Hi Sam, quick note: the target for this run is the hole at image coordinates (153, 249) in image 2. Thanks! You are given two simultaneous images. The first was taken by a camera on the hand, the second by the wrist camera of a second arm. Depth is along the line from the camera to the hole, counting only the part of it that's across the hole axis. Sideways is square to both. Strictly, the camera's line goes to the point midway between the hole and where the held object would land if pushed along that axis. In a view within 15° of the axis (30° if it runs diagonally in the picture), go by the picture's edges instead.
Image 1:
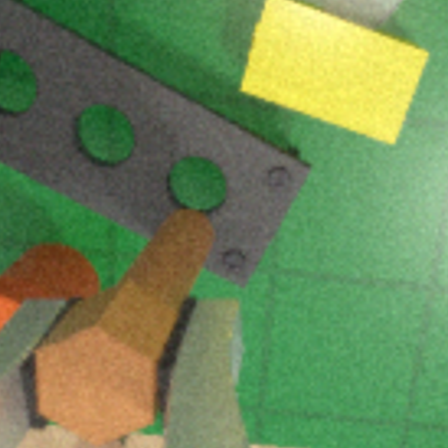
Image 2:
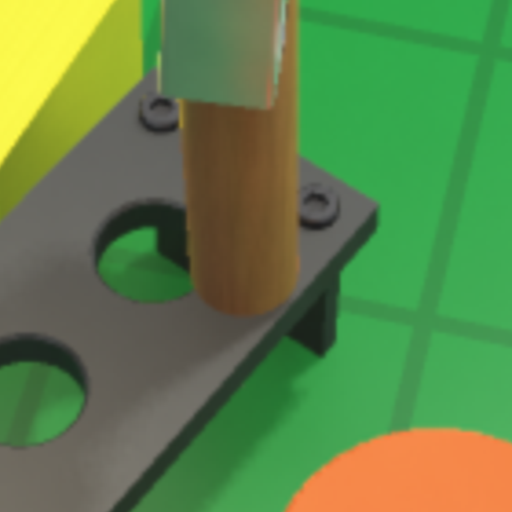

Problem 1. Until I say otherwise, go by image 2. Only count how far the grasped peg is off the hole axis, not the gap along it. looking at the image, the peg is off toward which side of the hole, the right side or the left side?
the right side
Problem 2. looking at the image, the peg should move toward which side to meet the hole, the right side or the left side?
the left side
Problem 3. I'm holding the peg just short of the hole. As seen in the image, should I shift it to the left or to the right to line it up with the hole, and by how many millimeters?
To the left, 11 mm
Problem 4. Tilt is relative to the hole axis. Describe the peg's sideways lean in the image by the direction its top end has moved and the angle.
Left, 1.8°
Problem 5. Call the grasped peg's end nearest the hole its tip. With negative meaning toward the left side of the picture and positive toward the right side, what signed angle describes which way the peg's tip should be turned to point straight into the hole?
-1.8°
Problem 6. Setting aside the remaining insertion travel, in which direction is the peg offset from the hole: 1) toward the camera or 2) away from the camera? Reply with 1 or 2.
1
